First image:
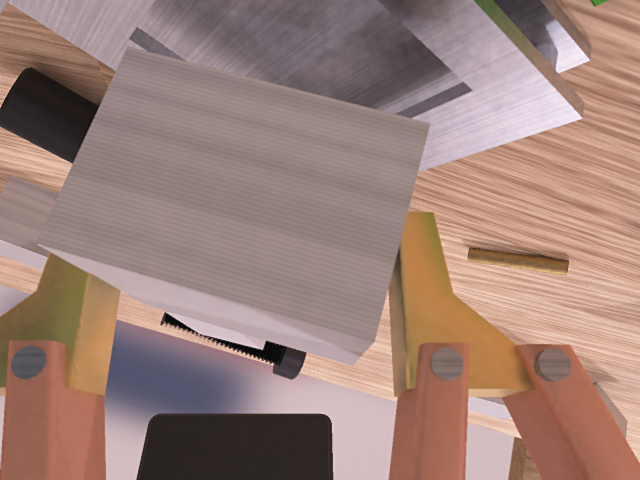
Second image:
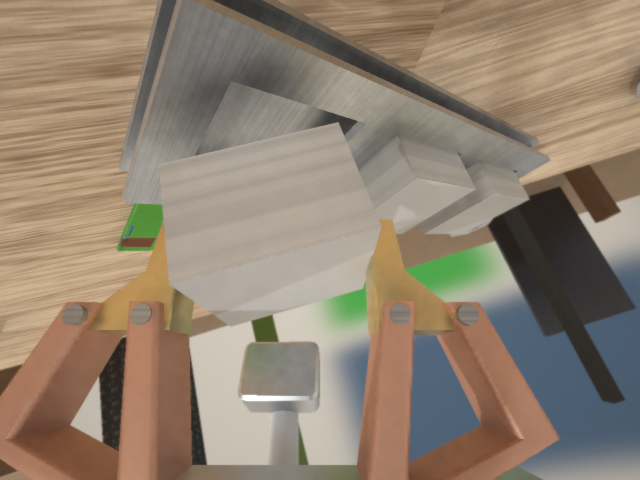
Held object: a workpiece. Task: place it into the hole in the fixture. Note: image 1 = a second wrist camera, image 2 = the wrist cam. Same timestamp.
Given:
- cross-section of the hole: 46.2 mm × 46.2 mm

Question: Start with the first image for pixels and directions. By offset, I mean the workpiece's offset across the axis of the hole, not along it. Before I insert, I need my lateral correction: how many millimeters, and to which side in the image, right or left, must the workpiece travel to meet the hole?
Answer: 5.4 mm, left
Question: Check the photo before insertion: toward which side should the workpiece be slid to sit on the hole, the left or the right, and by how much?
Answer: The left, 5.4 mm
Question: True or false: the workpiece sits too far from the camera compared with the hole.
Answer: True
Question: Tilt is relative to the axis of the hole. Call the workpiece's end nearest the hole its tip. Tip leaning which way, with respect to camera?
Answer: Toward the camera.
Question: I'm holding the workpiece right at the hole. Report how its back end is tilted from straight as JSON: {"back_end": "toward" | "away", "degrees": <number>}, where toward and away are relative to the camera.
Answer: {"back_end": "away", "degrees": 5}
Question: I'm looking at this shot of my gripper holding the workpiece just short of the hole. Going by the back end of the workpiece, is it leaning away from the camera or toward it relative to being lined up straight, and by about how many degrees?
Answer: Away from the camera, 5°
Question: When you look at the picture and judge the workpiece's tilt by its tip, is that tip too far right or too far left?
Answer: The tip is too far left.
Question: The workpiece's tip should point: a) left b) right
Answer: b
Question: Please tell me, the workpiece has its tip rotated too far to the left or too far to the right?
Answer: Too far to the left.
